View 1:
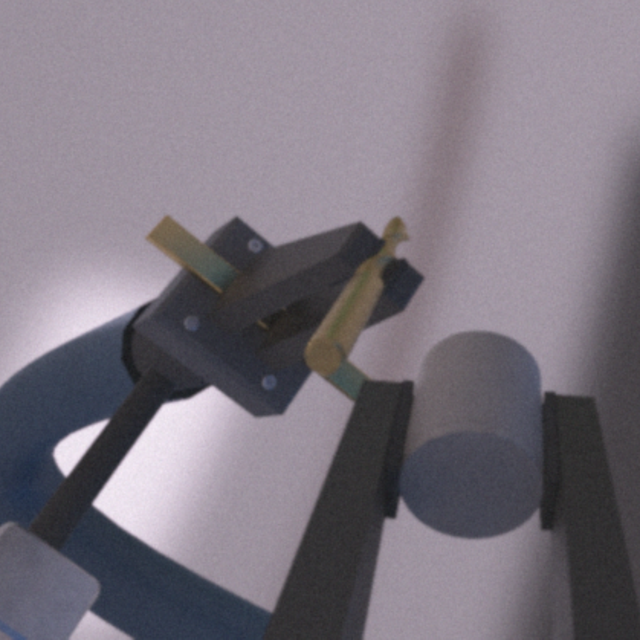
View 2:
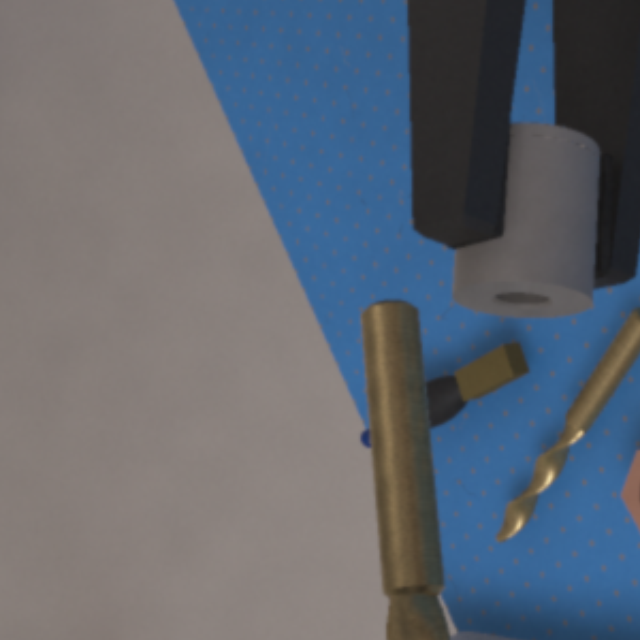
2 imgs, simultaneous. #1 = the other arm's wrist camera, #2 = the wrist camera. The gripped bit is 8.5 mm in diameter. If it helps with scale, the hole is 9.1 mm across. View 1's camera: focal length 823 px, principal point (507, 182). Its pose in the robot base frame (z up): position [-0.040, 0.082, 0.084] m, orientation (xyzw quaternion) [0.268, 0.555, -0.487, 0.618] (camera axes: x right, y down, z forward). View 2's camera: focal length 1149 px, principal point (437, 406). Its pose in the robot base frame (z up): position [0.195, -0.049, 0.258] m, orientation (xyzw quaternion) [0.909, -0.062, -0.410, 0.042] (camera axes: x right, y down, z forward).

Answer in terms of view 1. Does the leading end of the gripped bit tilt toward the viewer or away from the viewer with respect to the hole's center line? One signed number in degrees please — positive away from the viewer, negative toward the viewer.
-11
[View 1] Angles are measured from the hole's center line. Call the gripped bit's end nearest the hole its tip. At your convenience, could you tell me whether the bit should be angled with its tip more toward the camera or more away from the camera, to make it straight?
Away
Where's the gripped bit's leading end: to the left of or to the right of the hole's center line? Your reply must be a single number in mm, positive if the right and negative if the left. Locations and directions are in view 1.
-30.6
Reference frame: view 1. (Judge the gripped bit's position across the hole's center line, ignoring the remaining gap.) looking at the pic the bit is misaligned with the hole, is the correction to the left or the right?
to the right
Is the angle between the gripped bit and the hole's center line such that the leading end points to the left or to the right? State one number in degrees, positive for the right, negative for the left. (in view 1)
-4
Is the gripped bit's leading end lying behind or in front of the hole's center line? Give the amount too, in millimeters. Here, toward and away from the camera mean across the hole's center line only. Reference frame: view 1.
Behind, 9.3 mm
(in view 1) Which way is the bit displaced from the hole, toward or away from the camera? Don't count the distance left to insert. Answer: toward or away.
away
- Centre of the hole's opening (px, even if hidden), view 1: (479, 381)
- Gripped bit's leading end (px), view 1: (324, 358)
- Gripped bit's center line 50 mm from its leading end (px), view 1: (373, 275)
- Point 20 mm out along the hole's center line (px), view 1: (484, 320)
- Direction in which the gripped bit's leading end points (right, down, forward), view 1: [-0.04, 0.23, -0.97]
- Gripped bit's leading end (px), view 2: (389, 308)
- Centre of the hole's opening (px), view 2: (522, 300)
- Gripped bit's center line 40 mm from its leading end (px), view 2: (413, 583)
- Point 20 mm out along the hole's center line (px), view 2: (515, 418)
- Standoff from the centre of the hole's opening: 9.0 mm
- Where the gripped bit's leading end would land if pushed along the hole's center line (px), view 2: (393, 248)
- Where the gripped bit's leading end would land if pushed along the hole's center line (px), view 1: (313, 387)
